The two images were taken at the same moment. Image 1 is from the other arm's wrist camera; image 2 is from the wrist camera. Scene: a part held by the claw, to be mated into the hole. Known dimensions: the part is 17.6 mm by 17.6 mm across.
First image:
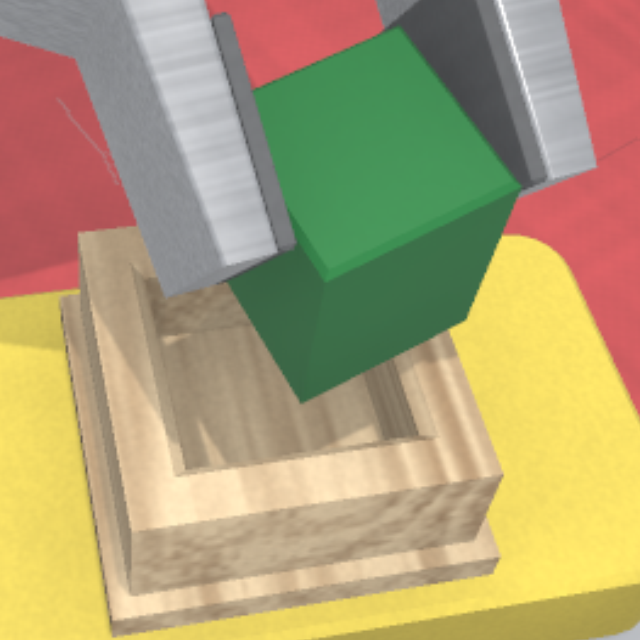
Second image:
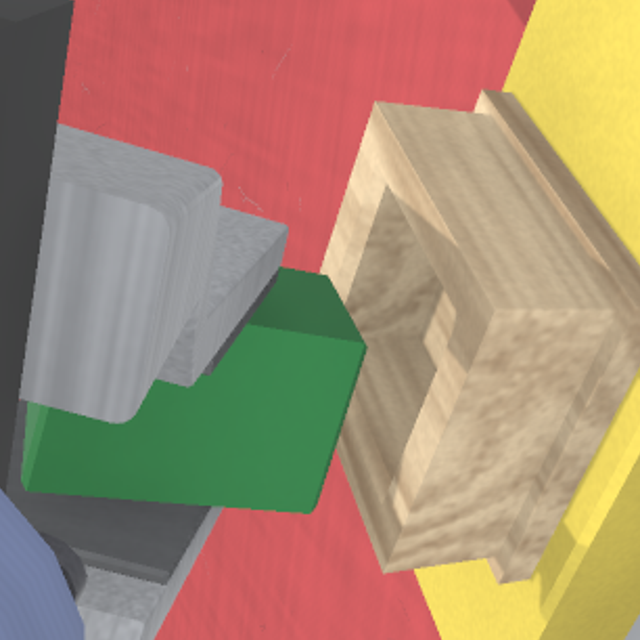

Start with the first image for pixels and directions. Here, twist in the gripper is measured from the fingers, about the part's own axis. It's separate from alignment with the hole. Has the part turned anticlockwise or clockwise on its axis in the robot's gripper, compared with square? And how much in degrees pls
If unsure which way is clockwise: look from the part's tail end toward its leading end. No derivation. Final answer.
8° anticlockwise
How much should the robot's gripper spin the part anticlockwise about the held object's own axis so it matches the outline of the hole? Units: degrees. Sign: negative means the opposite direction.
-17
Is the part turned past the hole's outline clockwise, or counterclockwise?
counterclockwise
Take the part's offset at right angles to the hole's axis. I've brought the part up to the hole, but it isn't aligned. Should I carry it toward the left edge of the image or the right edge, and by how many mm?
The left edge, 4.2 mm
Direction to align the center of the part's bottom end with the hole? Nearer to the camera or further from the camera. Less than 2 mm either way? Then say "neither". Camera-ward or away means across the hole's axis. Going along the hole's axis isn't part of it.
nearer
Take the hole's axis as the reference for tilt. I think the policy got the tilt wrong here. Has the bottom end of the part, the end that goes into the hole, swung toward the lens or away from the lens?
away
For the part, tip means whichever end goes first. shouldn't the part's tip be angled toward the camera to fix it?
yes
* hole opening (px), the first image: (277, 346)
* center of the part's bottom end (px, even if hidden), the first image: (334, 288)
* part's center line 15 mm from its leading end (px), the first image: (351, 208)
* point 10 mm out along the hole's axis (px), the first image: (288, 281)
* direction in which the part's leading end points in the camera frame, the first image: [-0.01, 0.48, 0.88]
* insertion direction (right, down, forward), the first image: [-0.05, 0.64, 0.77]
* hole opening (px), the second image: (378, 329)
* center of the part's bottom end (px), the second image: (325, 389)
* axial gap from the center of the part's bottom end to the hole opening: 4.8 mm
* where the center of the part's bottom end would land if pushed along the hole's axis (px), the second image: (370, 386)
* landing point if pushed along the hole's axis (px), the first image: (328, 318)
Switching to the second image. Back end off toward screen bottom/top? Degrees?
Toward screen top, 10°
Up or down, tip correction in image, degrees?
Up 10°
